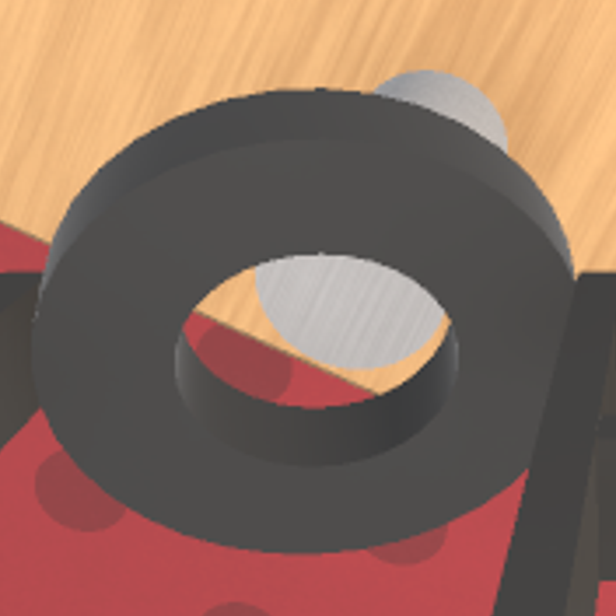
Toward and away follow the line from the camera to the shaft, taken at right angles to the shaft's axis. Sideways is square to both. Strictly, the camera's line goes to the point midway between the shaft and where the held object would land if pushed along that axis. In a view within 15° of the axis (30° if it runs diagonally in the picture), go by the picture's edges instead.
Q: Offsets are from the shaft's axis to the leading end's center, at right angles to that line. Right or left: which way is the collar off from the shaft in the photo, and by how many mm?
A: Left, 1.2 mm
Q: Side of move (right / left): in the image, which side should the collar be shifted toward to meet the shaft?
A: Right
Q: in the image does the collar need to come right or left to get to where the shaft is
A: right
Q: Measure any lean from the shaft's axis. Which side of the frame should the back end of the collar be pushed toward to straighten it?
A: Left
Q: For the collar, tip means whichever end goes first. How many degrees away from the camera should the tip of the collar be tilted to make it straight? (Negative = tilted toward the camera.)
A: 7°
